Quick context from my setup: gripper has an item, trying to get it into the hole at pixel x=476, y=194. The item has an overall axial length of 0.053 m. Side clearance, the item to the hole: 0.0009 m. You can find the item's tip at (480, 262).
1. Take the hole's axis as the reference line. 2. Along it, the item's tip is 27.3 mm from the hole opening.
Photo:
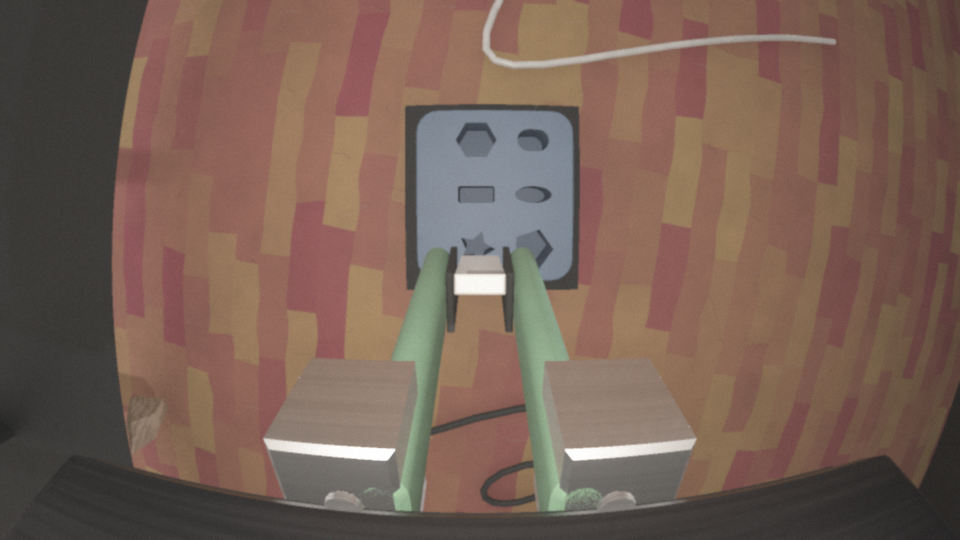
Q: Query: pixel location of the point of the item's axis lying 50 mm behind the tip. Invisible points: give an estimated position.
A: (480, 283)
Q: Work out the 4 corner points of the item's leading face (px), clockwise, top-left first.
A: (462, 256), (497, 256), (497, 268), (462, 268)
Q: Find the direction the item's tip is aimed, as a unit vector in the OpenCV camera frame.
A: [0.00, -0.14, 0.99]
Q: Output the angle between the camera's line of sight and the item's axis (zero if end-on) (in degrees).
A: 7°
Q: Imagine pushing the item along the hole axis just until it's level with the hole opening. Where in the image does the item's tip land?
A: (480, 255)
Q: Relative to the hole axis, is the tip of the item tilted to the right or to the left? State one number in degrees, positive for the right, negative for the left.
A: 0
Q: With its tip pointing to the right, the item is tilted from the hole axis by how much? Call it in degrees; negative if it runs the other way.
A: 0
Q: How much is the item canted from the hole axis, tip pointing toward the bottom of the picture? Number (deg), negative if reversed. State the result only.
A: 0
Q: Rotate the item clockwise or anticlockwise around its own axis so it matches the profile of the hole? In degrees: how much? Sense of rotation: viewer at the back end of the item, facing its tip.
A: 0°
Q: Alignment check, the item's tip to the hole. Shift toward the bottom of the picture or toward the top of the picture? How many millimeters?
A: up, 28.4 mm
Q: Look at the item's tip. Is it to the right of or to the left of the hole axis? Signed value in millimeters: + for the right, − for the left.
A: 1.7
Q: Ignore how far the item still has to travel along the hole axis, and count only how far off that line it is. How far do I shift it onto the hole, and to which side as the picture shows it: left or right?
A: 1.7 mm to the left
